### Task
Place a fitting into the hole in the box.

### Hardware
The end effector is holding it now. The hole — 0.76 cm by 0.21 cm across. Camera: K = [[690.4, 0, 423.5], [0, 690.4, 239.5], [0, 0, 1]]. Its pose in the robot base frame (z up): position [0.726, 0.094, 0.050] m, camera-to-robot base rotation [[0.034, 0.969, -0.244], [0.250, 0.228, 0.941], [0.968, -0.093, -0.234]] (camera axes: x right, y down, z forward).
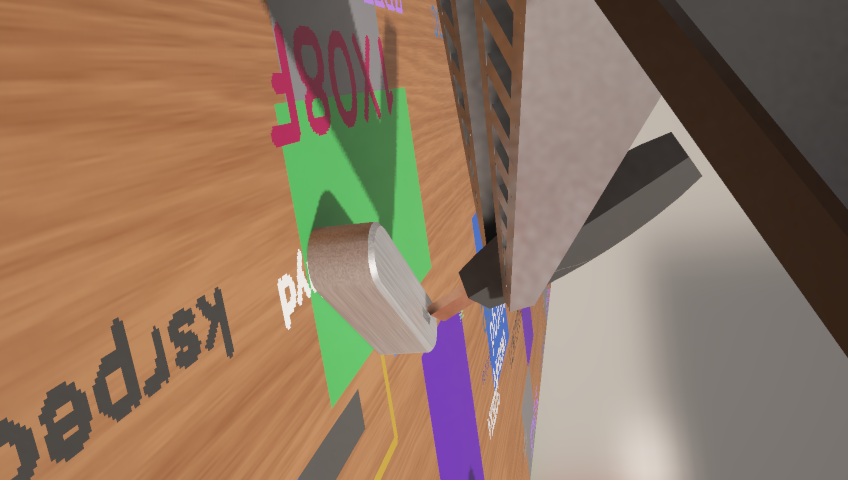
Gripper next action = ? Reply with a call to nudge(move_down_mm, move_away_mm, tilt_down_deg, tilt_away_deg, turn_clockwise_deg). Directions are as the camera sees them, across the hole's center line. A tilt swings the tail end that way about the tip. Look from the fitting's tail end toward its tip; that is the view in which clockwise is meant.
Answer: nudge(0.1, -2.5, 26, 14, 0)
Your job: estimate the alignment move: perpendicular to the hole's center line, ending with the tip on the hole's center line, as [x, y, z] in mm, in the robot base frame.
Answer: [0.4, -2.4, 0.0]
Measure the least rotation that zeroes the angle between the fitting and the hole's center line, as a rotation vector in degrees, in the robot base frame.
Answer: [-16, 24, 0]
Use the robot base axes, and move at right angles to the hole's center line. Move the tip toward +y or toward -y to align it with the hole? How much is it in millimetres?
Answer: -y, 2.4 mm
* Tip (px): (436, 315)
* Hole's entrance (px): (426, 316)
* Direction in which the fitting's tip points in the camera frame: [-0.76, 0.53, 0.37]
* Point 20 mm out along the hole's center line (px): (515, 310)
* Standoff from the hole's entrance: 1.7 mm
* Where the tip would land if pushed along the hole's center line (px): (429, 315)
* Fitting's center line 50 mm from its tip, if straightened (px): (668, 299)
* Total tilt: 29°
